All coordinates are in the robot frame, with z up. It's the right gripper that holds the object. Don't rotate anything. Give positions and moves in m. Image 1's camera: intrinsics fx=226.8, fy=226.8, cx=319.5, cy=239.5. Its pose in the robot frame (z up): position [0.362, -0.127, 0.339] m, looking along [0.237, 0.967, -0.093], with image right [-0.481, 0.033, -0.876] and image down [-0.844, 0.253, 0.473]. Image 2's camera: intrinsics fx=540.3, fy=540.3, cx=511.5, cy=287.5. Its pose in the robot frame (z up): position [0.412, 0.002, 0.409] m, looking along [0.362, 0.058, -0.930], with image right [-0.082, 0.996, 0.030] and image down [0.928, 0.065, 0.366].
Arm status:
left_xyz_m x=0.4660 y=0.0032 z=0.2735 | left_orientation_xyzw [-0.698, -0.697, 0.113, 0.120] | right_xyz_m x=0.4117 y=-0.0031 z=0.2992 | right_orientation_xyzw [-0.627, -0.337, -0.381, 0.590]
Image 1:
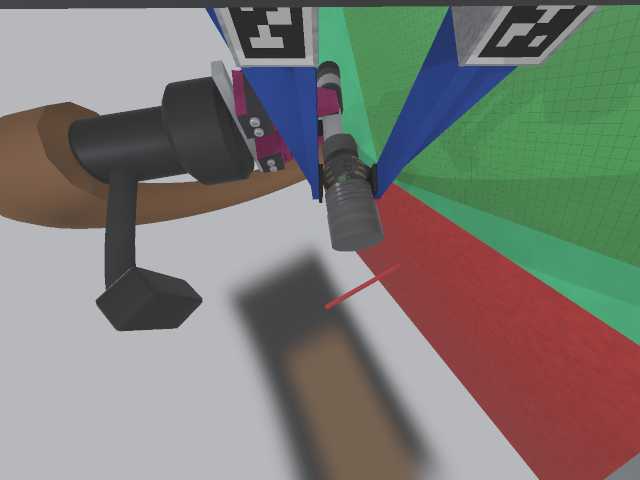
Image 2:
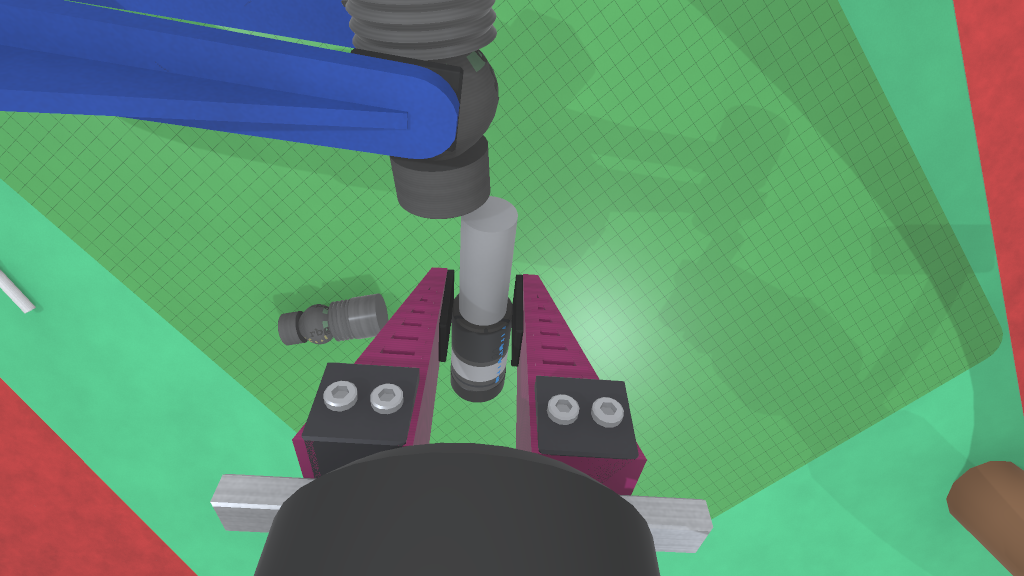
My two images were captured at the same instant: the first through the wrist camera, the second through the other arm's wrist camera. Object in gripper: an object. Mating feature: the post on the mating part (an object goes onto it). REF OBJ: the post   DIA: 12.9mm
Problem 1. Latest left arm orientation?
[-0.698, -0.697, 0.113, 0.120]
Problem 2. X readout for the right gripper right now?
0.4117 m
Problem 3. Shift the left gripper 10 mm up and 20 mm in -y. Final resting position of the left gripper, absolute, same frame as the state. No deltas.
x=0.4660 y=-0.0168 z=0.2835
